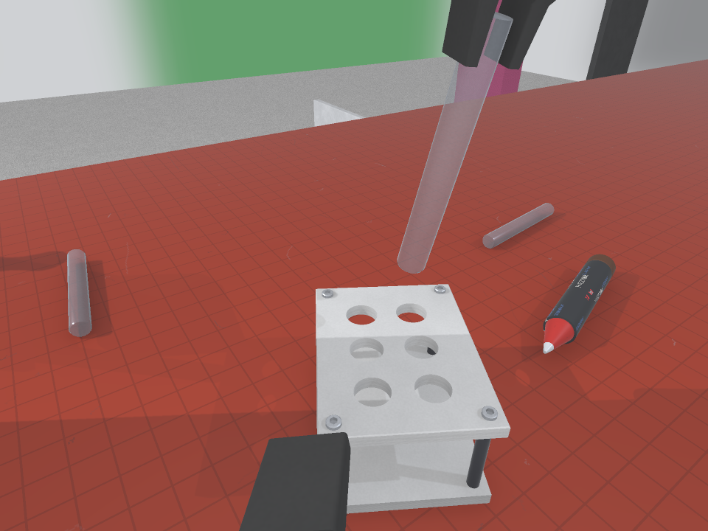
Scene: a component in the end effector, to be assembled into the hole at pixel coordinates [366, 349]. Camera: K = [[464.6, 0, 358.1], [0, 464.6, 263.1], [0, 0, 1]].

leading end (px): (410, 264)
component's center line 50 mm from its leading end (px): (451, 140)
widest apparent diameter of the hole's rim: 34 px
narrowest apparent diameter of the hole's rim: 24 px
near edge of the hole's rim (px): (365, 361)
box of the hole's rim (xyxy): [349, 337, 383, 361]
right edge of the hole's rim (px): (383, 350)
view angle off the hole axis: 47.5°
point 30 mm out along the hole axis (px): (368, 286)
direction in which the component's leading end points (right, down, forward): [-0.18, 0.76, 0.62]
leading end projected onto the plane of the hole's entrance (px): (404, 335)
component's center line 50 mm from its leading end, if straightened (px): (421, 130)
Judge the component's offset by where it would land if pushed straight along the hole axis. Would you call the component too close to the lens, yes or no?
No
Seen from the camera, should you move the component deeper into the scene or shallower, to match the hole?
Shallower
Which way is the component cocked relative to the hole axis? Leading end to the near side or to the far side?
far side
